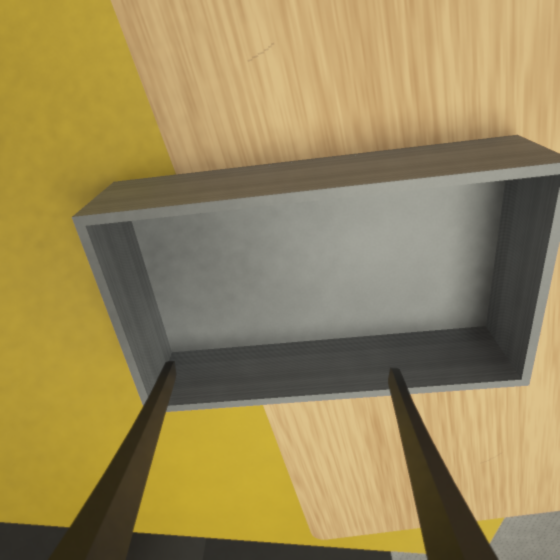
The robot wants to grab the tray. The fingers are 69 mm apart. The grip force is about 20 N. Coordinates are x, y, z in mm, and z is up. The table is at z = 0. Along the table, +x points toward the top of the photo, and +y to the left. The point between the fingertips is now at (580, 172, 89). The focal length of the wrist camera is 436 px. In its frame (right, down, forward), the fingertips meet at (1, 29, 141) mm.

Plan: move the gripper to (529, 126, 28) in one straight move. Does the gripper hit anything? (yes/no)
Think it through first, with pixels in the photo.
Path of the gripper's tip: (282, 370) to (376, 366)
Height above the table: 89 mm to 28 mm
After 76 mm, a finger hits the tray at (446, 385).
Answer: yes

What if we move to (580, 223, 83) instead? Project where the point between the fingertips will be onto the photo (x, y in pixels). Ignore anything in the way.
(130, 355)

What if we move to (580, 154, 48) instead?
(329, 302)
